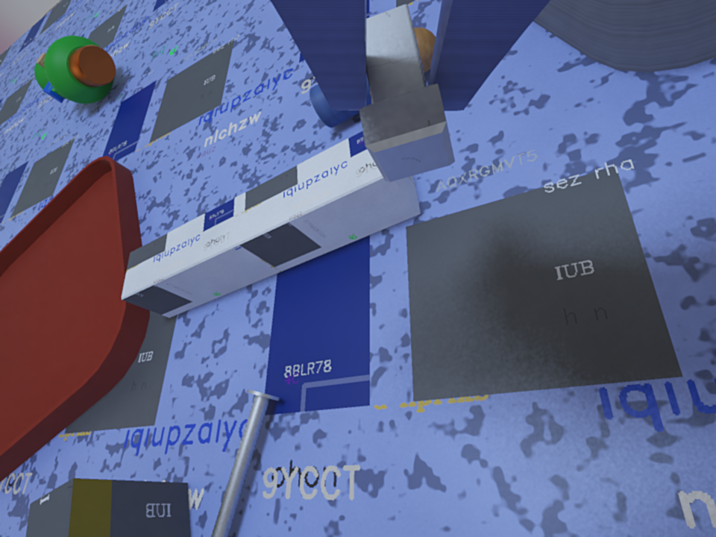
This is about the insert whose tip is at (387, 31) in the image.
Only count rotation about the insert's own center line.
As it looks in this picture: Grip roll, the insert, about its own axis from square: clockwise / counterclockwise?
Counterclockwise
